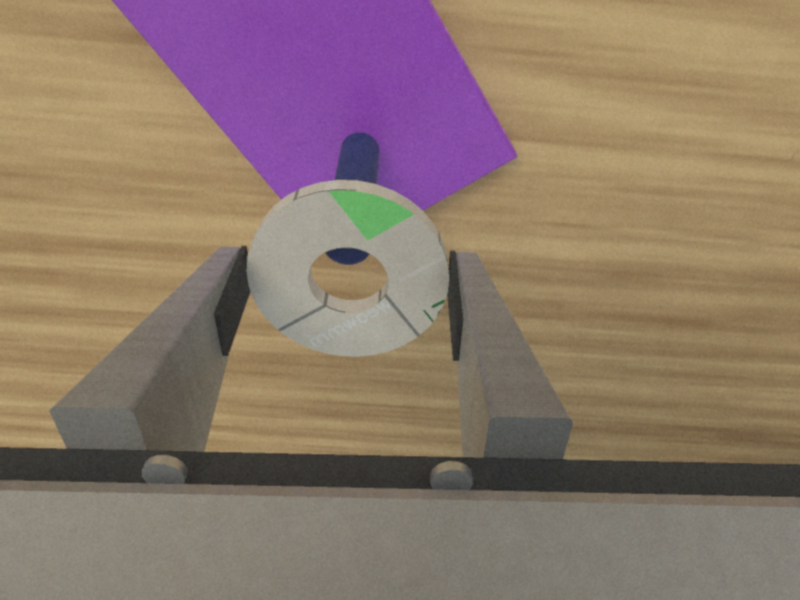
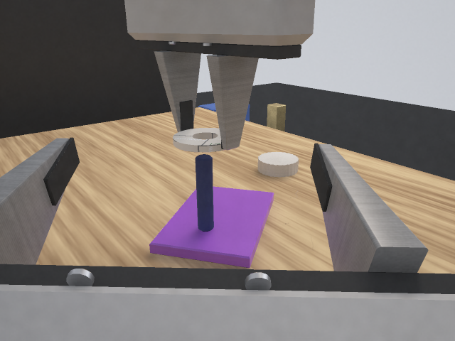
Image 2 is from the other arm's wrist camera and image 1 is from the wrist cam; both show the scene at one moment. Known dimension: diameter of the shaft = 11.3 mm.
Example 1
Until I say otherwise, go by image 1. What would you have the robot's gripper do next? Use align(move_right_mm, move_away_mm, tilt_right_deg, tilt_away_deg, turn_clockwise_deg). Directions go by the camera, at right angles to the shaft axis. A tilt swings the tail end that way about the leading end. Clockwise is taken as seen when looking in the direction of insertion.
align(-1.3, 0.7, 0, 0, 0)
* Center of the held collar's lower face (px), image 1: (349, 268)
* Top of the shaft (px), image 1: (346, 246)
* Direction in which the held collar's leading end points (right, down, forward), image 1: [0.01, -0.60, 0.80]
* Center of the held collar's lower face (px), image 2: (205, 142)
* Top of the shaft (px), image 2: (203, 156)
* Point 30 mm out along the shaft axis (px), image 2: (202, 111)
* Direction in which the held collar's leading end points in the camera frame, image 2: [0.01, 0.93, 0.36]
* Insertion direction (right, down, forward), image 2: [0.01, 0.93, 0.37]
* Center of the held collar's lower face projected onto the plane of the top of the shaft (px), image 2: (205, 156)
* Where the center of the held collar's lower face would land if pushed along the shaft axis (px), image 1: (352, 244)
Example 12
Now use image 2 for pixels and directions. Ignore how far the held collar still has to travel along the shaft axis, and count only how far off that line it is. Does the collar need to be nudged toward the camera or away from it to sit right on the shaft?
Away from it
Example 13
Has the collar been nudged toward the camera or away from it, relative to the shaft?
Toward it
